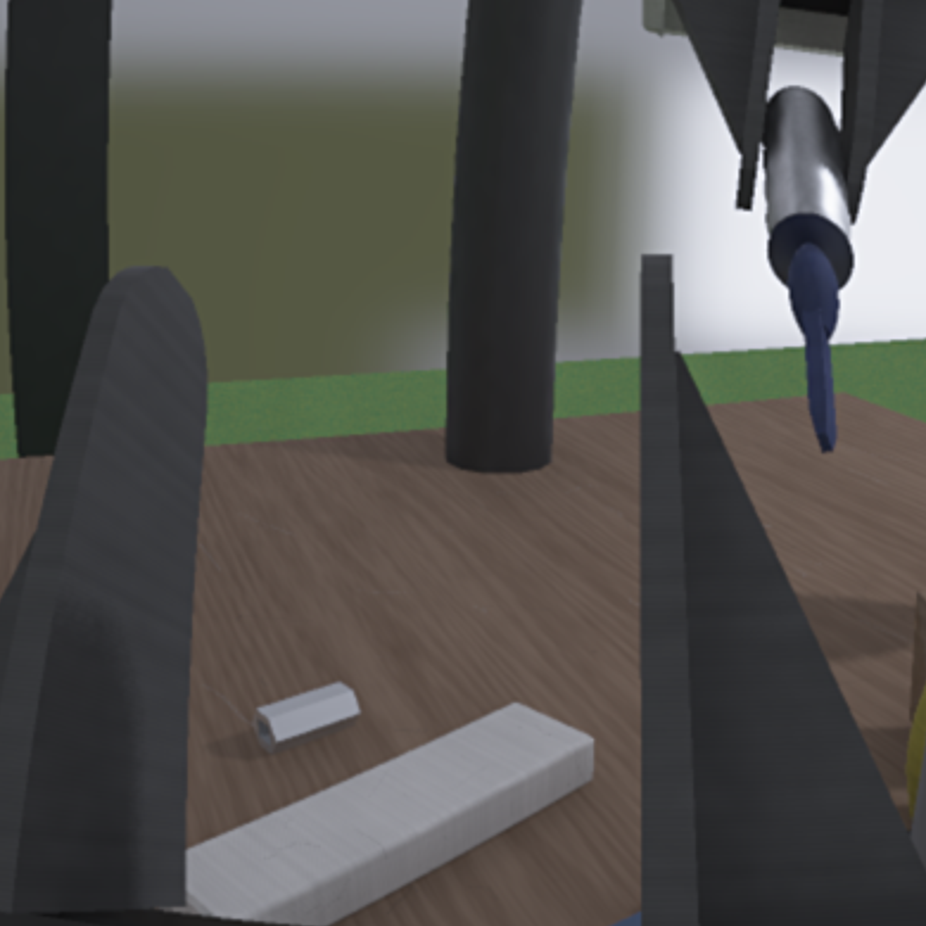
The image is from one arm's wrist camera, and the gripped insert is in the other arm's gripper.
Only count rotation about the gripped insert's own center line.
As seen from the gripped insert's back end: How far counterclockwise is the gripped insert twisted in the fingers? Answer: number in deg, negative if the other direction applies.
-19
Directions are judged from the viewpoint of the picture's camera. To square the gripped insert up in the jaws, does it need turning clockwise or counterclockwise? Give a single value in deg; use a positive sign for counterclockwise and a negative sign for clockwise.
-19
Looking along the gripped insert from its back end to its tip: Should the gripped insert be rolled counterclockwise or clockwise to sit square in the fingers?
counterclockwise
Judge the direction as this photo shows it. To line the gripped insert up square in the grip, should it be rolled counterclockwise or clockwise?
clockwise
